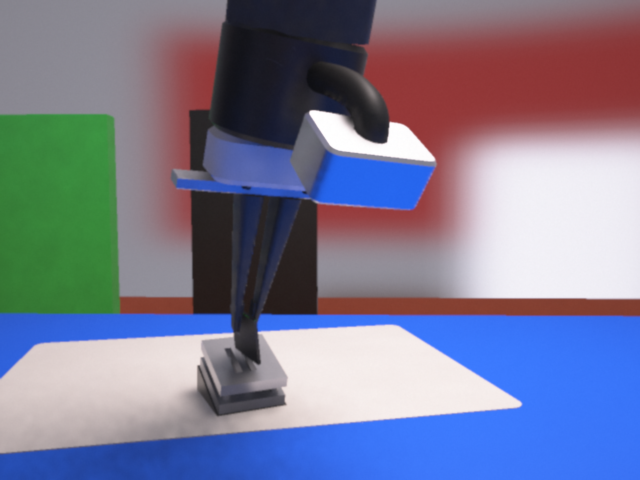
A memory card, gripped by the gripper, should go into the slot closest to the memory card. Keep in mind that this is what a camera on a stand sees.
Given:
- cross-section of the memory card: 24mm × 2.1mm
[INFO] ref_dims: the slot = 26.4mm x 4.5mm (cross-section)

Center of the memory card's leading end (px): [247, 356]
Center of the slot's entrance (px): [247, 358]
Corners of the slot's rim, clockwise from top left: [237, 346], [244, 346], [257, 369], [250, 370]
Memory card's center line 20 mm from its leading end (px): [244, 328]
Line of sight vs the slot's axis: 56.2°
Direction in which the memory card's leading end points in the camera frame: [0.04, 0.90, 0.44]
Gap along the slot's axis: 3.3 mm
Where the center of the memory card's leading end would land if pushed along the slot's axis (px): [247, 360]
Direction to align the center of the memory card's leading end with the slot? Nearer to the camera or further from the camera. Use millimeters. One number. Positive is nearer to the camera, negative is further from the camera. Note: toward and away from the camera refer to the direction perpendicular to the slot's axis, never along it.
-2.7
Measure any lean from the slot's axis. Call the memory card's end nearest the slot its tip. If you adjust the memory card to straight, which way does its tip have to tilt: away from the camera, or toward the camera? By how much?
Toward the camera, 3.9 degrees
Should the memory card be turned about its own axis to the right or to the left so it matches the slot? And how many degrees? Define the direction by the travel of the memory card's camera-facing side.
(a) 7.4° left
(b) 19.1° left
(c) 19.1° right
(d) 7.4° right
b
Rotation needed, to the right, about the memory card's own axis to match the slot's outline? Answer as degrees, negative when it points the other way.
-19.1
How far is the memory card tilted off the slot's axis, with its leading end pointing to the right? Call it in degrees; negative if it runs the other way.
9.8
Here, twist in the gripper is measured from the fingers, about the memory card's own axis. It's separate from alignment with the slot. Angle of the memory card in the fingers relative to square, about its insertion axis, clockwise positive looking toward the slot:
-19.1°
